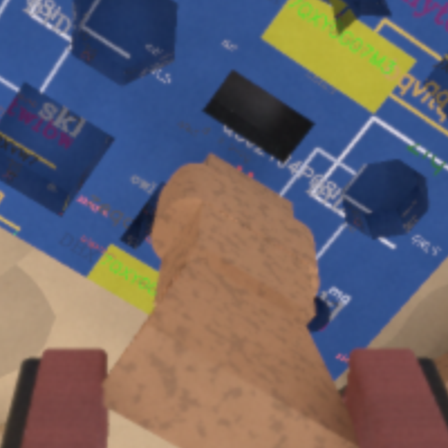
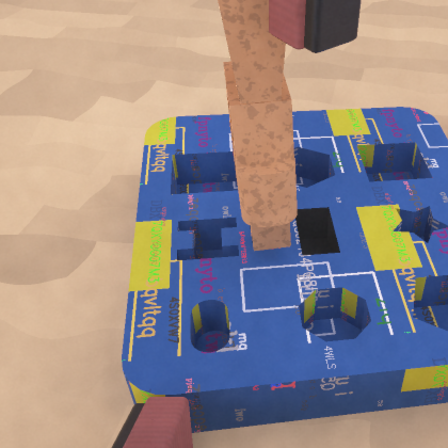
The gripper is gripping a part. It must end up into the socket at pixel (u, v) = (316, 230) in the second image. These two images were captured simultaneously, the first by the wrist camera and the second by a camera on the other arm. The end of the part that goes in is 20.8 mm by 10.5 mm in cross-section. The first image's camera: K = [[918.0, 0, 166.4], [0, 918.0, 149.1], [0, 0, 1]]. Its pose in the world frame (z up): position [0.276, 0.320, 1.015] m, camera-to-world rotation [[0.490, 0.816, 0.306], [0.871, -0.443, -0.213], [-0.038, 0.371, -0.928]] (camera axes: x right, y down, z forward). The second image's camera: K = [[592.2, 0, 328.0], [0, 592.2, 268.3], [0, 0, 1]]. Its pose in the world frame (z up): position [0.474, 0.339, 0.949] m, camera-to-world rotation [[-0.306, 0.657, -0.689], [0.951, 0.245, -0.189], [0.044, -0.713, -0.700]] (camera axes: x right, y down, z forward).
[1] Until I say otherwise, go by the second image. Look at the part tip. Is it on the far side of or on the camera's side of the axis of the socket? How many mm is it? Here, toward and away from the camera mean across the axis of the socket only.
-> 6.6 mm to the camera's side
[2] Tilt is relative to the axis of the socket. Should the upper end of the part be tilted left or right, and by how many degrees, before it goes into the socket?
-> Right, 2 degrees
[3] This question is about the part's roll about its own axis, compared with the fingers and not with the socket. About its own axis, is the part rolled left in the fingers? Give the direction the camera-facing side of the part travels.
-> yes
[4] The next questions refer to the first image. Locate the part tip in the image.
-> (237, 194)
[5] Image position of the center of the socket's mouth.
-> (258, 117)
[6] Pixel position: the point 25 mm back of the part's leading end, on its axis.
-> (235, 251)
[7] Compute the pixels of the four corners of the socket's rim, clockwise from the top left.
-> (232, 68), (315, 123), (284, 164), (201, 111)
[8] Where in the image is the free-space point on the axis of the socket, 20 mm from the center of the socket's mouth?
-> (264, 152)
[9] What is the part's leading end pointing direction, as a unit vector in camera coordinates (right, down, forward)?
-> [0.09, -0.38, 0.92]
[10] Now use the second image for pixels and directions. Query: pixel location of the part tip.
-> (268, 226)
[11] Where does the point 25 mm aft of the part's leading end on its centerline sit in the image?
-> (261, 153)
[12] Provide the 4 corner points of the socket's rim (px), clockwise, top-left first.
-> (293, 209), (328, 207), (340, 252), (302, 255)
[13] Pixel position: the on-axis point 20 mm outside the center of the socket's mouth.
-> (318, 177)
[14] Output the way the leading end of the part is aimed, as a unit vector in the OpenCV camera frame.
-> [0.00, 0.73, 0.68]
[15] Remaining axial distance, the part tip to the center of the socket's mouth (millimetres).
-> 6.8 mm
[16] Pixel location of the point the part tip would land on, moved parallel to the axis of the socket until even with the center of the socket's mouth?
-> (268, 244)
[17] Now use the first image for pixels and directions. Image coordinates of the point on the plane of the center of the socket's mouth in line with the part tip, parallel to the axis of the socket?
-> (236, 182)
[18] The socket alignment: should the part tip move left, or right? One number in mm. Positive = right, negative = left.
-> 6.4
